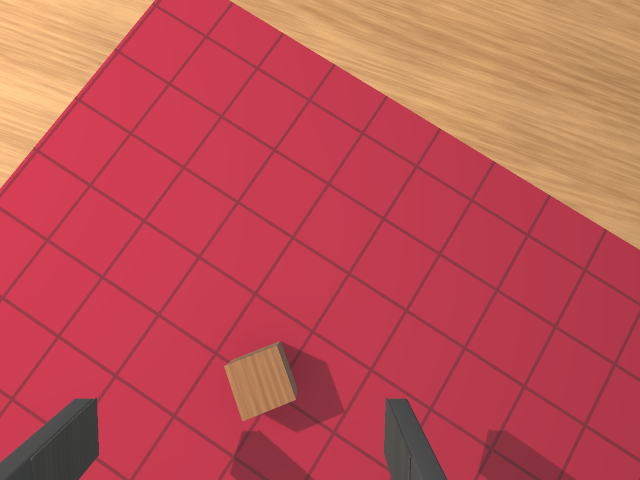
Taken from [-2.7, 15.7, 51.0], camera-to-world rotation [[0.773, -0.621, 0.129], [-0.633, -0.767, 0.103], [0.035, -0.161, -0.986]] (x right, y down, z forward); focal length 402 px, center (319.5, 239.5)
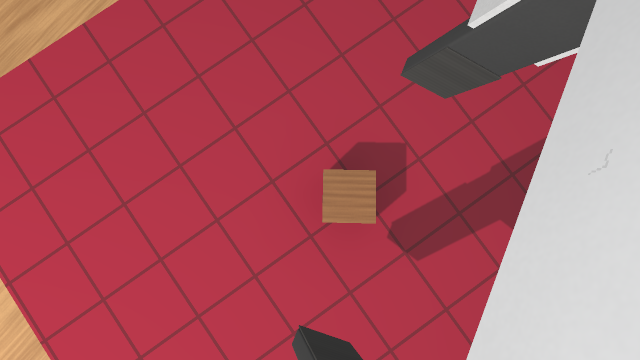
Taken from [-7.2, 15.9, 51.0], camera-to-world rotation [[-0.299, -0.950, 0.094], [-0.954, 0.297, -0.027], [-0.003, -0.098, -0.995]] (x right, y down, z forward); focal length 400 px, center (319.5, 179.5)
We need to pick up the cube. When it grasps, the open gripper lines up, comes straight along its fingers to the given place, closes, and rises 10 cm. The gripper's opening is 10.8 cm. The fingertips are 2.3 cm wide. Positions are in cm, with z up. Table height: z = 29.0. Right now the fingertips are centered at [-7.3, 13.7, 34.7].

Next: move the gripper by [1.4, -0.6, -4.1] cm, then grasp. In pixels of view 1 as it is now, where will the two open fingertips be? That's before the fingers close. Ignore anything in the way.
[172, 391] and [397, 391]

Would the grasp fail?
No

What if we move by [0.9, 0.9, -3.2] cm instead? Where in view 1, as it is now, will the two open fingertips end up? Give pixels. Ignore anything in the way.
[138, 376] and [372, 377]
